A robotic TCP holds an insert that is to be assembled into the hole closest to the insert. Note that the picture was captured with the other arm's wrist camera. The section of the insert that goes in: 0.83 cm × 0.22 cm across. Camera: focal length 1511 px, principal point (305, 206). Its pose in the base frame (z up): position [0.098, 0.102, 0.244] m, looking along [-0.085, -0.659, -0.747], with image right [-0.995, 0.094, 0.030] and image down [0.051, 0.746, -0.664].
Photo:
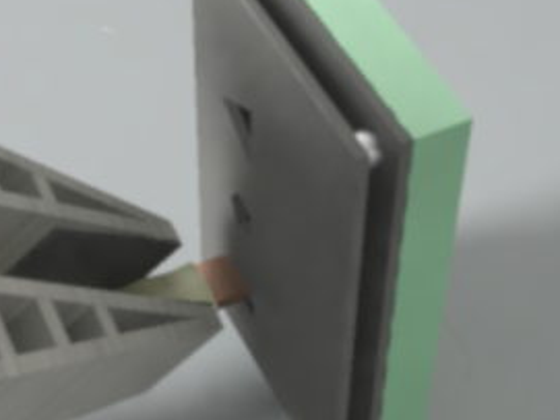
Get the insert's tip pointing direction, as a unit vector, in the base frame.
[-0.93, -0.37, 0.00]
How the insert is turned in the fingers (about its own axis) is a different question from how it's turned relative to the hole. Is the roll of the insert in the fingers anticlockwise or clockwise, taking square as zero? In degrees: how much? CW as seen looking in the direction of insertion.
anticlockwise, 15°
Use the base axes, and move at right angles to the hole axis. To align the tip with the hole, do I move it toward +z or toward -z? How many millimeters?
-z, 4 mm
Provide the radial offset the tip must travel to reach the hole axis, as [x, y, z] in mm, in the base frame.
[-0.1, 0.2, -4.1]
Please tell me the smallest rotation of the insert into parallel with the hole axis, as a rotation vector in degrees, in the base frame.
[0, 0, 0]
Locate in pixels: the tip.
(237, 275)
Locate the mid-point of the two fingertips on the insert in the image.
(158, 306)
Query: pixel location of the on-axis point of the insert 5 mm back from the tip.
(207, 286)
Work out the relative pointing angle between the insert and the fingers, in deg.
42°
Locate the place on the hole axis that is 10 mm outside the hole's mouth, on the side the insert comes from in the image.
(183, 314)
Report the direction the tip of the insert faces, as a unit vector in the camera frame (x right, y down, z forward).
[0.89, -0.32, 0.32]
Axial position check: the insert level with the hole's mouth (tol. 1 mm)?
yes
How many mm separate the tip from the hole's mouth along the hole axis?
1 mm
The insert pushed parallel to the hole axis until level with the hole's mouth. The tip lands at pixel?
(240, 274)
